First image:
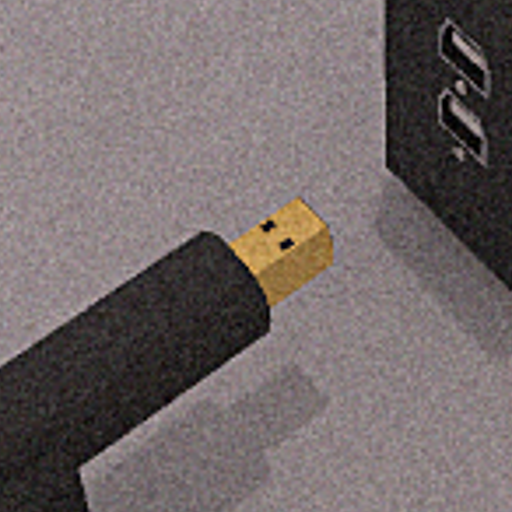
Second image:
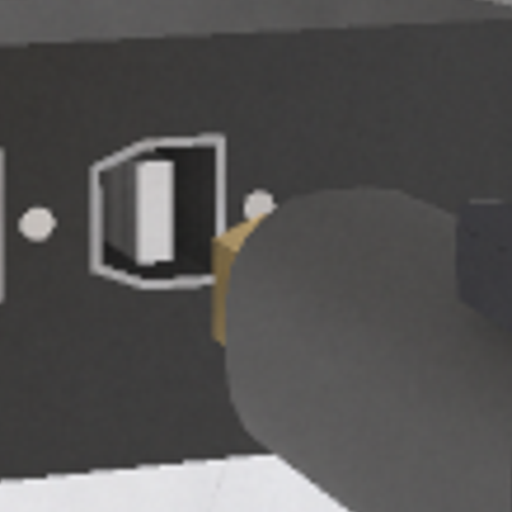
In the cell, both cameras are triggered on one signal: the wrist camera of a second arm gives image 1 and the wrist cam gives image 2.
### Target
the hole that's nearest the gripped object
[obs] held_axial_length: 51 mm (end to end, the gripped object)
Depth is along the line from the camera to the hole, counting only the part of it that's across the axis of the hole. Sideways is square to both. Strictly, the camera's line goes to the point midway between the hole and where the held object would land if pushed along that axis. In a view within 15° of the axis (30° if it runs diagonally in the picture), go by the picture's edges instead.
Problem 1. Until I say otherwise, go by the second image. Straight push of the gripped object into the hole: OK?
Yes. It's lined up and straight, so slide it straight in.

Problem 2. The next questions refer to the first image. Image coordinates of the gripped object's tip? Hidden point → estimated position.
(314, 226)

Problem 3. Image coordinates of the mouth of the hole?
(462, 123)

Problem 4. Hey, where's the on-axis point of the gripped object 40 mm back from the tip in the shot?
(45, 413)

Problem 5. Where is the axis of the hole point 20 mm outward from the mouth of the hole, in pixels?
(342, 206)

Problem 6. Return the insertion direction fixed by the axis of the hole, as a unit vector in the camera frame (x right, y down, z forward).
[0.74, -0.47, 0.47]

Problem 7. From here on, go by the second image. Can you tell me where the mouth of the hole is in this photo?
(158, 213)

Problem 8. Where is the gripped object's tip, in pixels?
(274, 282)

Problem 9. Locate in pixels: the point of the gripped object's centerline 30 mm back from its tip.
(464, 394)

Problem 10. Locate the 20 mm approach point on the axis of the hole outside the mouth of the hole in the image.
(250, 268)

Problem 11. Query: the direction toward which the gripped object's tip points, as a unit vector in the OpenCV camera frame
[-0.37, 0.00, 0.93]

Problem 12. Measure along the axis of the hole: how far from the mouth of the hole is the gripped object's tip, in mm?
25 mm

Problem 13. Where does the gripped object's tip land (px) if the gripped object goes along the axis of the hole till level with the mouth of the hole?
(158, 213)

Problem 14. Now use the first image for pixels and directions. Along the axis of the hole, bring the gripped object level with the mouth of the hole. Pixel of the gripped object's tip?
(462, 123)
